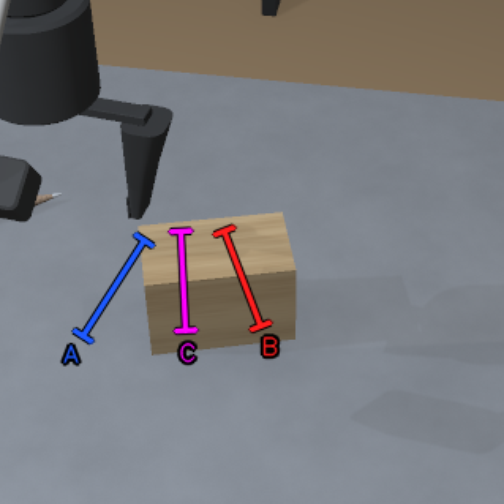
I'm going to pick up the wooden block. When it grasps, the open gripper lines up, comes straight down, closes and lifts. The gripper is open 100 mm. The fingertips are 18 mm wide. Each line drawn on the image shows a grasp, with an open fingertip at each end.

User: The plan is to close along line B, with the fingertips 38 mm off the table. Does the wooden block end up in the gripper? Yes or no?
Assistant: Yes
